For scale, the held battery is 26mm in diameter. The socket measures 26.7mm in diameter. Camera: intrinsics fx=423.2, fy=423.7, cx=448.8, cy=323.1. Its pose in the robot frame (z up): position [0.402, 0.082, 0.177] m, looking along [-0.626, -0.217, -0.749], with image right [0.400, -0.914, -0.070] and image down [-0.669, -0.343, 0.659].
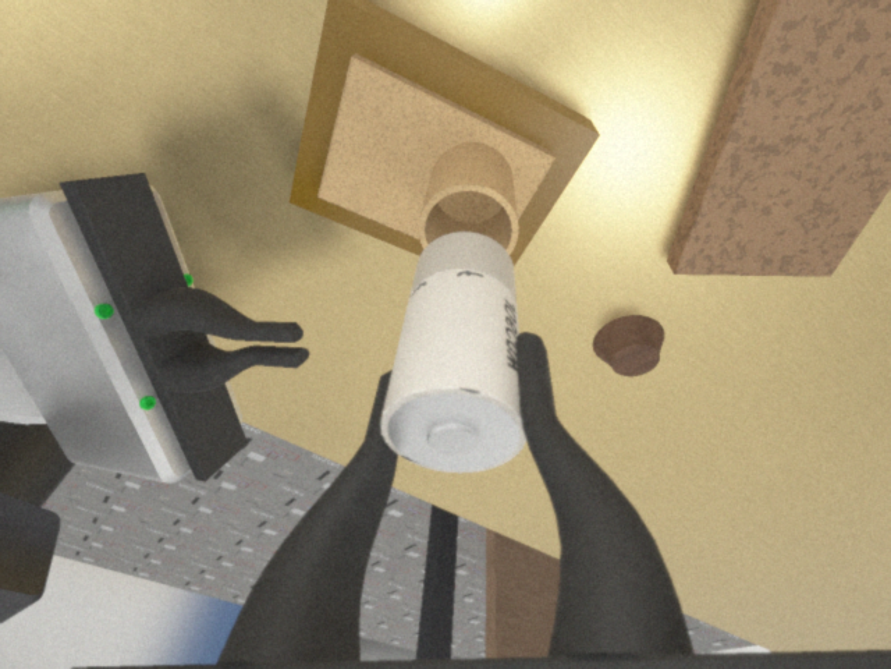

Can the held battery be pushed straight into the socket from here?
Yes. It's lined up and straight, so slide it straight in.
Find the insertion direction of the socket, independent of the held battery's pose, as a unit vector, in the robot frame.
[0.00, 0.00, -1.00]
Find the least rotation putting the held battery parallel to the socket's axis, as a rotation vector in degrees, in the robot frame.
[0, 0, 0]
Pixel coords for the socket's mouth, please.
[468, 232]
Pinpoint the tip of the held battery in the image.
[464, 274]
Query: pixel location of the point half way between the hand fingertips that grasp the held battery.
[459, 360]
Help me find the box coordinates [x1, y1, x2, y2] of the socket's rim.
[424, 190, 511, 269]
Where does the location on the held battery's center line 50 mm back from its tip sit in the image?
[452, 436]
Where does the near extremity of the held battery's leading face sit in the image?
[468, 231]
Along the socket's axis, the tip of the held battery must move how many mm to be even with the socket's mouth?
22.7 mm
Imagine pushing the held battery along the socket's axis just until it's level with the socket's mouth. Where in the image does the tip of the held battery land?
[468, 232]
